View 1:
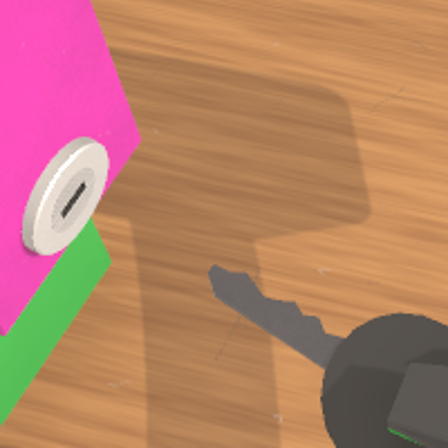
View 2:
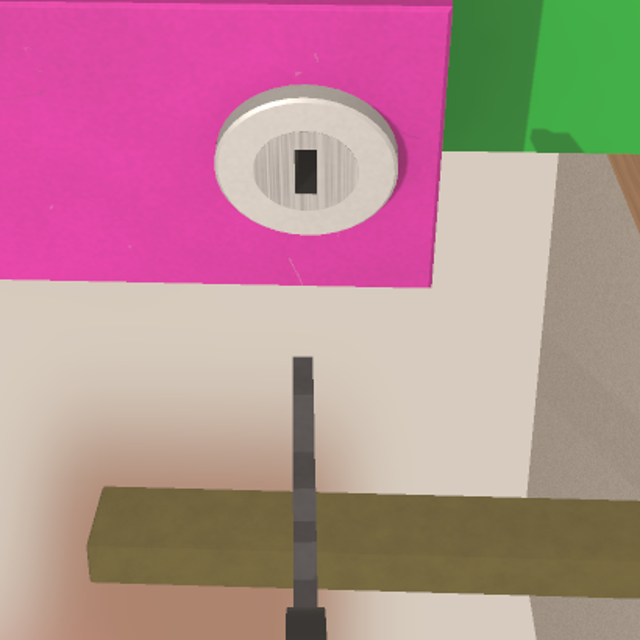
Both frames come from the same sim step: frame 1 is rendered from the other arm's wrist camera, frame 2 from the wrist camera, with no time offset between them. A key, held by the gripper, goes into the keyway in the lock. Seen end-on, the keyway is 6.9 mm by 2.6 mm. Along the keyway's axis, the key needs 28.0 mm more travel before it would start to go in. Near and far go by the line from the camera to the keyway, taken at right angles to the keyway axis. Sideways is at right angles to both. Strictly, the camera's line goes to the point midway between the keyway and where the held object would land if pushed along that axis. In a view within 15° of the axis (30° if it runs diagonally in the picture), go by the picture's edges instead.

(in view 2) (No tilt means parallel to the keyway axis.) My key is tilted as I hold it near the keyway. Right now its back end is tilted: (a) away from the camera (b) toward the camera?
a

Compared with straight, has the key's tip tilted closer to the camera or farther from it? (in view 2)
Closer to the camera.

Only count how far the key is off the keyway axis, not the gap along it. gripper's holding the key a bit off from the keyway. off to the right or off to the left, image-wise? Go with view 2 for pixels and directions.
to the right

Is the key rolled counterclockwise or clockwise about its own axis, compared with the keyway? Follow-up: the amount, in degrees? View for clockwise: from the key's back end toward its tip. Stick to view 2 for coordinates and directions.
Clockwise, 1°

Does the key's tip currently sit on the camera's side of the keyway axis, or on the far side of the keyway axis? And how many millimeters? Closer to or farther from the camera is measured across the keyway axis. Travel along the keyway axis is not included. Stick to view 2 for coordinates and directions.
Camera's side, 0.6 mm

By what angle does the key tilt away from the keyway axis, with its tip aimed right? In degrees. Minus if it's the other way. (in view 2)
-3

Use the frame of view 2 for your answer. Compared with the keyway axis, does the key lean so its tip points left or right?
Left
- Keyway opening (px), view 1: [73, 199]
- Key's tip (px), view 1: [211, 270]
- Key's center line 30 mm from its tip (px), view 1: [360, 368]
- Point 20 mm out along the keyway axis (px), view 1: [169, 250]
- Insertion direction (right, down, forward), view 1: [-0.87, -0.36, 0.34]
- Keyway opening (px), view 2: [305, 171]
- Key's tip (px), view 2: [302, 362]
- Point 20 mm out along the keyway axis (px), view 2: [297, 302]
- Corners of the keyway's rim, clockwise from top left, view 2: [294, 149], [316, 149], [317, 194], [295, 193]
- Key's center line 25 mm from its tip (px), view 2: [305, 620]
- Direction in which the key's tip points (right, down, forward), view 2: [-0.01, -0.68, 0.73]
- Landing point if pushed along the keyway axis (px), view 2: [313, 168]
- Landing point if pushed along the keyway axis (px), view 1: [76, 199]

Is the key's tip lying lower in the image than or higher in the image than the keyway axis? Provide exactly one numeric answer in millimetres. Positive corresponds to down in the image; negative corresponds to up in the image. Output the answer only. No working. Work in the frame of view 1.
-0.3

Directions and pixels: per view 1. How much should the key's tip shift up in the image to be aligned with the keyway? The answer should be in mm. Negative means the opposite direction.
-0.3
